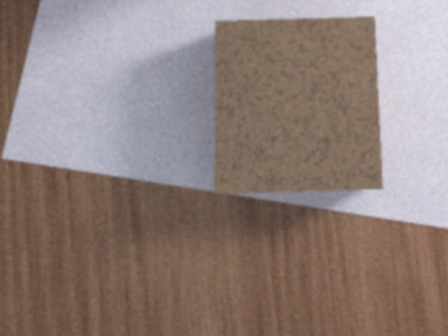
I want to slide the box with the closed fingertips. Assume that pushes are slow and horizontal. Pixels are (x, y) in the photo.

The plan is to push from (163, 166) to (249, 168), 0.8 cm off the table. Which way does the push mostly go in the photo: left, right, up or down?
right

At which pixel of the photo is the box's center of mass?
(298, 103)

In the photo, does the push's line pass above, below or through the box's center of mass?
Below it

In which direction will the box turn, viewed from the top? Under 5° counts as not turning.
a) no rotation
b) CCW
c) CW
b
